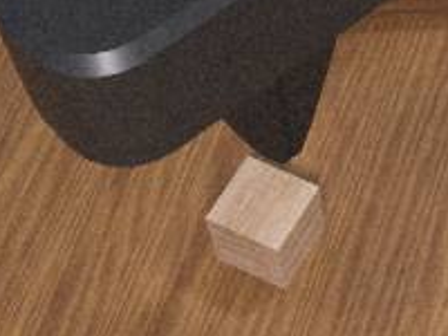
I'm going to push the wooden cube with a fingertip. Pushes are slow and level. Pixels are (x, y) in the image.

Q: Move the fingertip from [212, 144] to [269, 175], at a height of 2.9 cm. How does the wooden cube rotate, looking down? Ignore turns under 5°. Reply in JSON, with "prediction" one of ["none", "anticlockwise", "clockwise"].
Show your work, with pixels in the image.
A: In the image, it goes mostly right.
The center of mass is at [267, 223]. Projected to the push's height, it's at [264, 210].
The push's line passes above the center of mass.
Pushing right, above the center of mass, turns it clockwise.
Answer: {"prediction": "clockwise"}
